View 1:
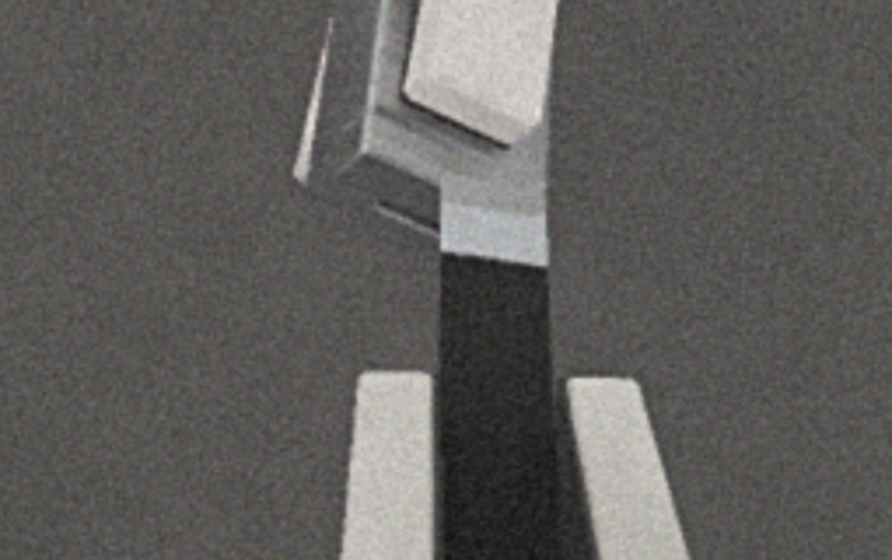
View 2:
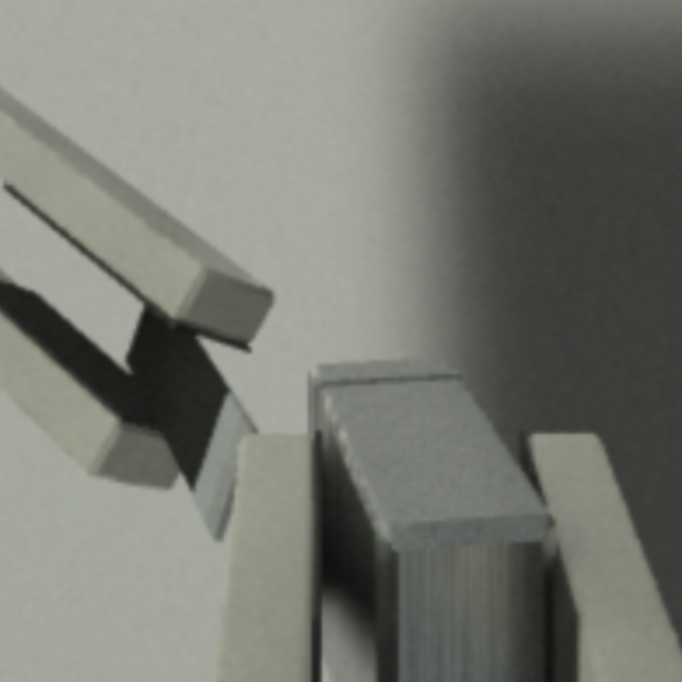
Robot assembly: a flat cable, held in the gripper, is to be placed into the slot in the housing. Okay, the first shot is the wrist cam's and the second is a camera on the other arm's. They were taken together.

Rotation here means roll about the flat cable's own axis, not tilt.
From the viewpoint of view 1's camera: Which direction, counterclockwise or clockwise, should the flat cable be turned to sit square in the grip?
Counterclockwise
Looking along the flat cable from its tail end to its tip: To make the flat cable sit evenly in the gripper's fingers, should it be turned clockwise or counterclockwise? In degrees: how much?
Counterclockwise, 11°
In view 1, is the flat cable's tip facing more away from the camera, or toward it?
Away
